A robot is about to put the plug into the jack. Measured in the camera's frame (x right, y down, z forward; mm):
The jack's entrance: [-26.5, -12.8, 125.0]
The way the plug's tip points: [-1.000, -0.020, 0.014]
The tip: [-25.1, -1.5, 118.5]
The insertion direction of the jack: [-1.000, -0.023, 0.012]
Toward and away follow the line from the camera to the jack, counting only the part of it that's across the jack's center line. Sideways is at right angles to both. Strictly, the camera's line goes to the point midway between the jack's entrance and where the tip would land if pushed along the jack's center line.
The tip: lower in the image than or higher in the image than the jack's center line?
Lower

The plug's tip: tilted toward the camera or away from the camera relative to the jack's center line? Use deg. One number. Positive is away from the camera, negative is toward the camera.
0

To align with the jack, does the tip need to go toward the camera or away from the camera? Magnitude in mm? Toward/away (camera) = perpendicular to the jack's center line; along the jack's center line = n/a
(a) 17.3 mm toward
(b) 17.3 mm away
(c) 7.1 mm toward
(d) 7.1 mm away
d
